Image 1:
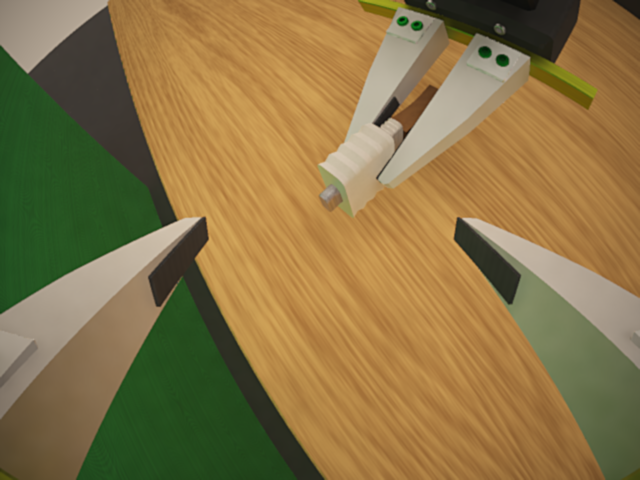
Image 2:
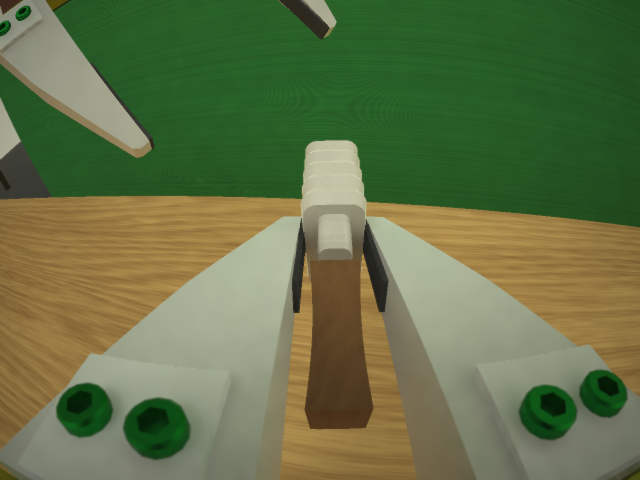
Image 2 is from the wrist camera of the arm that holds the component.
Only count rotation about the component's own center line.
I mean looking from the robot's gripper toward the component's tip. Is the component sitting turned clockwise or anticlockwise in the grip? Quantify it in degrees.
anticlockwise, 2.1°
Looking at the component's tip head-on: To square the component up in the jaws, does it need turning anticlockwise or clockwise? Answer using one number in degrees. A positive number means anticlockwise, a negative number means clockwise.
+2.1
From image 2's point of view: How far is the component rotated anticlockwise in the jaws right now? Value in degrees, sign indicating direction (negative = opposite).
+2.1
